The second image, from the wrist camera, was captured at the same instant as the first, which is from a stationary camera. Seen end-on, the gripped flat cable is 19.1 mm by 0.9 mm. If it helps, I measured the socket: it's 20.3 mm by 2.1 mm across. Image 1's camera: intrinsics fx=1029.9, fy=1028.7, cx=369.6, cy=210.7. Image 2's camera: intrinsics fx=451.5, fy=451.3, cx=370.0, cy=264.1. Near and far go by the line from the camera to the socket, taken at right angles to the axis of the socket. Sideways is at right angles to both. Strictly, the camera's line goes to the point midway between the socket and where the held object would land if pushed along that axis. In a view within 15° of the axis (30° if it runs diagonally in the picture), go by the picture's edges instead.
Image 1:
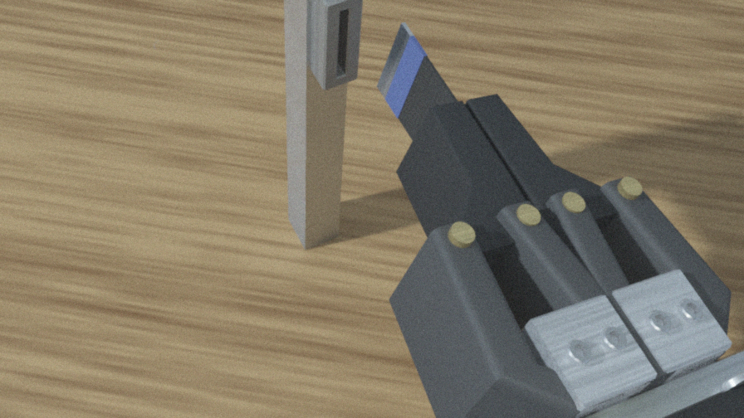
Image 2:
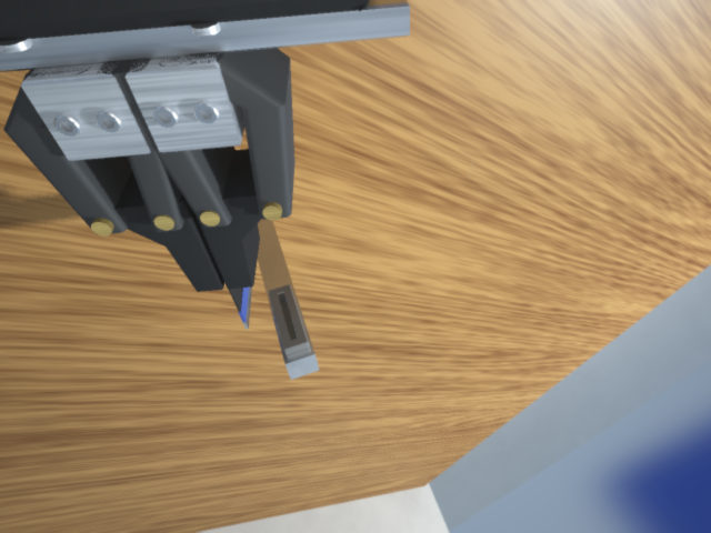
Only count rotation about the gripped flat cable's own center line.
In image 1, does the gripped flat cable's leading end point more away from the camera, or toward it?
Away
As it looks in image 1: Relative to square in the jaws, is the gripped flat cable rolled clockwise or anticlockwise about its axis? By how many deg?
Anticlockwise, 2°
